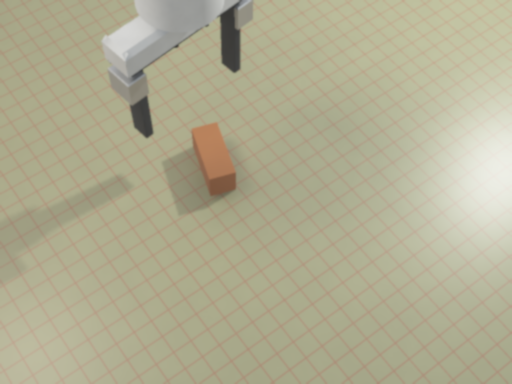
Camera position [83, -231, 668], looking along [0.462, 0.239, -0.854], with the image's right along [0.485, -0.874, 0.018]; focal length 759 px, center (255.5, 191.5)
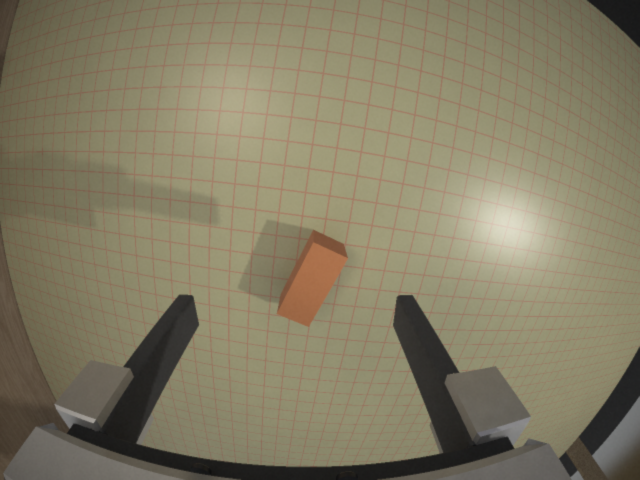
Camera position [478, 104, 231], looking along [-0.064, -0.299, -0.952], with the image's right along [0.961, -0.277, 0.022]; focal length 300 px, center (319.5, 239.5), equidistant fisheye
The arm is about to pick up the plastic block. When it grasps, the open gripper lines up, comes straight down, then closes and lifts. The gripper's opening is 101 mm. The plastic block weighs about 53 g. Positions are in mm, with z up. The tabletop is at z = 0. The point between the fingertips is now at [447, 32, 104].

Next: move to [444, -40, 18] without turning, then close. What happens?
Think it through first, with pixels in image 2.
Open fingertips: [263, 328] and [380, 327]
Their height above the table: 18 mm
Way in: clear.
Between the pads: nothing. They close 3 mm to the side of it.
Answer: The fingers miss it, and close on air.

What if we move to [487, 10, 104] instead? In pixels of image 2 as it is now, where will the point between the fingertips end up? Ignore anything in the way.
[380, 328]

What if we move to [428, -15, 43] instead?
[293, 327]

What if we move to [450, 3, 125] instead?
[317, 381]

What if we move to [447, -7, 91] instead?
[315, 354]
